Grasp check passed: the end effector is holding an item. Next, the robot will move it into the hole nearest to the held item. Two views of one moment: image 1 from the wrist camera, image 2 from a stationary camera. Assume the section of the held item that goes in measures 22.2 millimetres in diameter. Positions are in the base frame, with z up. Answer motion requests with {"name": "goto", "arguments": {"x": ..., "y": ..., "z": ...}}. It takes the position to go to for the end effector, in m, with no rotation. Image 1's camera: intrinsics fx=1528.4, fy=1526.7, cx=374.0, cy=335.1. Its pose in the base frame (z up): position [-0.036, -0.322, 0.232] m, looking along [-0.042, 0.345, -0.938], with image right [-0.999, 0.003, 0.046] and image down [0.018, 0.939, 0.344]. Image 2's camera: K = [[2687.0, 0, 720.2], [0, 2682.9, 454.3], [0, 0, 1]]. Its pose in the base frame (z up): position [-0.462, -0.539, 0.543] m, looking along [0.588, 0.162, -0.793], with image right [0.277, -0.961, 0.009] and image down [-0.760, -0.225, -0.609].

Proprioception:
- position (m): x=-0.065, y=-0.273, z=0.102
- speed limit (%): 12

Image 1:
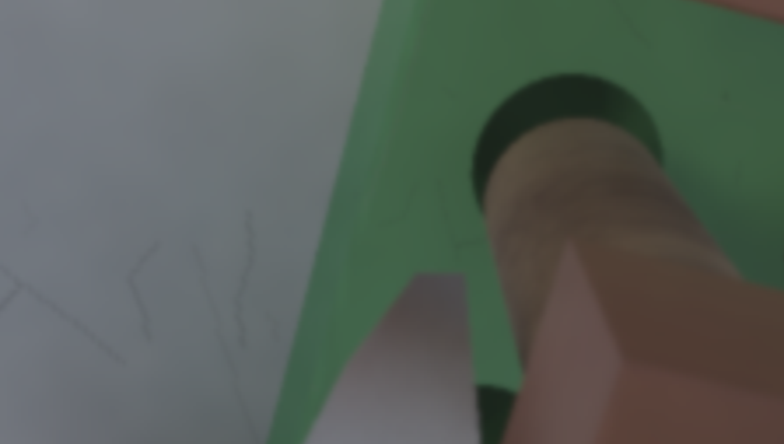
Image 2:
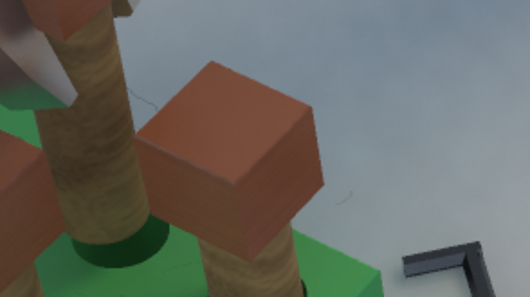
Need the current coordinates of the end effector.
x=-0.065, y=-0.273, z=0.102
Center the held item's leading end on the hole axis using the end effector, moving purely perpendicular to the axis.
{"name": "goto", "arguments": {"x": -0.065, "y": -0.276, "z": 0.102}}
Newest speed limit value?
12%
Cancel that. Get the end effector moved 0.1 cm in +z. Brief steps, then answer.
Now at x=-0.065, y=-0.273, z=0.102
Move by x=0.000, y=0.000, z=0.001
x: -0.065 + 0.000 = -0.065
y: -0.273 + 0.000 = -0.273
z: 0.102 + 0.001 = 0.103
=> {"name": "goto", "arguments": {"x": -0.065, "y": -0.273, "z": 0.103}}
